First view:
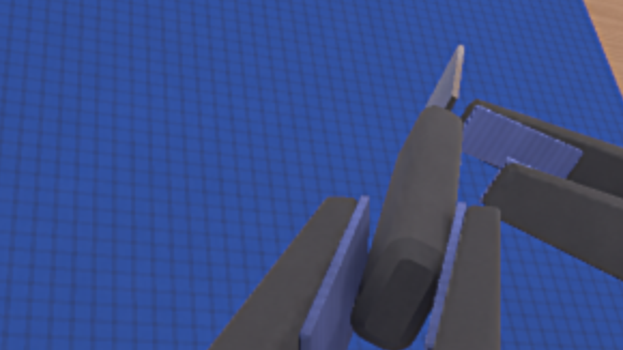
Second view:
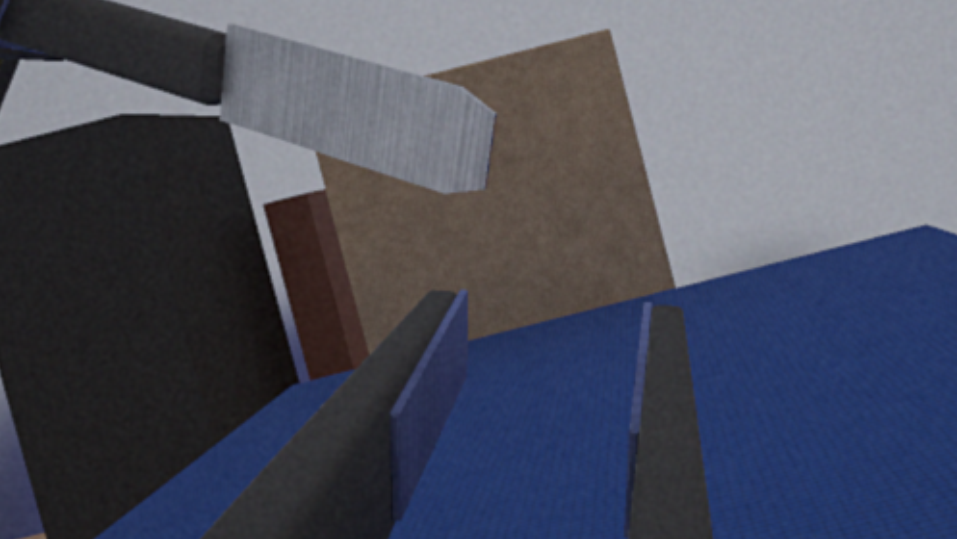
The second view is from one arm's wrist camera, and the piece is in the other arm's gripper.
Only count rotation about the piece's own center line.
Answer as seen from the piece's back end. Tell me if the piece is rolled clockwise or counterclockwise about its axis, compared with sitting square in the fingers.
Clockwise
